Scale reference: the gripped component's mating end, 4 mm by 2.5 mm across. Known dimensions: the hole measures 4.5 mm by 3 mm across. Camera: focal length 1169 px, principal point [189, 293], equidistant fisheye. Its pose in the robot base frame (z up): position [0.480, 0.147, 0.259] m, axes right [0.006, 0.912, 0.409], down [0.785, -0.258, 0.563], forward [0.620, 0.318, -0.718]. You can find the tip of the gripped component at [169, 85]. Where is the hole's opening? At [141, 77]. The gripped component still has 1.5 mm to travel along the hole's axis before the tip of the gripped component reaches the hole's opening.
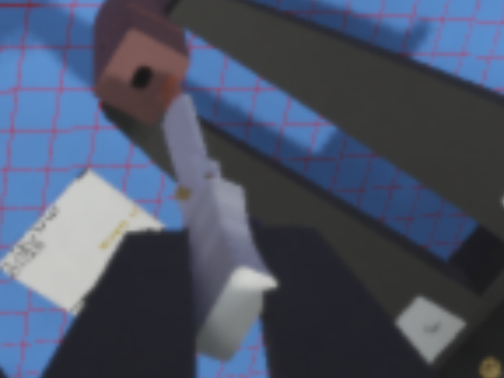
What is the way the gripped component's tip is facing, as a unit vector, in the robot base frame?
[0.12, 0.30, -0.95]
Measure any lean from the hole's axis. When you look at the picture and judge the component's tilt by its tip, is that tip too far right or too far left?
The tip is too far left.
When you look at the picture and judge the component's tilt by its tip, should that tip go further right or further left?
The tip should go further right.
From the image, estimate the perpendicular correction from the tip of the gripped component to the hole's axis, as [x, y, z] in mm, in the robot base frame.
[-1.0, -4.1, -1.7]
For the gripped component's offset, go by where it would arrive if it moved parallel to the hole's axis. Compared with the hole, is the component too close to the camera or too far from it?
Too far
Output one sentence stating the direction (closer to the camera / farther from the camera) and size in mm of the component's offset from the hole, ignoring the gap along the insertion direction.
The component is 1.4 mm farther from the camera.
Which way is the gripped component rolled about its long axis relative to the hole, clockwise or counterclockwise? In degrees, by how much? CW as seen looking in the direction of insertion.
Unclear from this view: somewhere between 21.0° clockwise and 16.0° counterclockwise. A closer look or another angle would help.
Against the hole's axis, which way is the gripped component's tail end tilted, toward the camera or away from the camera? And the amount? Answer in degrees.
1.3° away
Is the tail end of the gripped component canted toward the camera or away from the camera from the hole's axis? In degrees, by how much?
1.3° away
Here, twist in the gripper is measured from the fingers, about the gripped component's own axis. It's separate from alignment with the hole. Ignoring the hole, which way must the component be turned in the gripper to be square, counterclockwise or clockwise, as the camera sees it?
It must be turned counterclockwise in the gripper.
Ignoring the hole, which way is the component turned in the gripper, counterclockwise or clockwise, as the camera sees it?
It's turned clockwise in the gripper.
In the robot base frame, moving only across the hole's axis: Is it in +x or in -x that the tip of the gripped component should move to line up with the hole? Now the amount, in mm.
1.0 mm -x
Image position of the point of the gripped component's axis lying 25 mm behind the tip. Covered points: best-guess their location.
[186, 147]
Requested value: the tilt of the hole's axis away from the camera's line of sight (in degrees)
19.8
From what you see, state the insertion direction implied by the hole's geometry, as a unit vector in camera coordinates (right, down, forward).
[-0.07, -0.50, 0.86]
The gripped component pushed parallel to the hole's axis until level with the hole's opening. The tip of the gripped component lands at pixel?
[168, 82]
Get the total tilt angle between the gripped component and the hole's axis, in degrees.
2.8
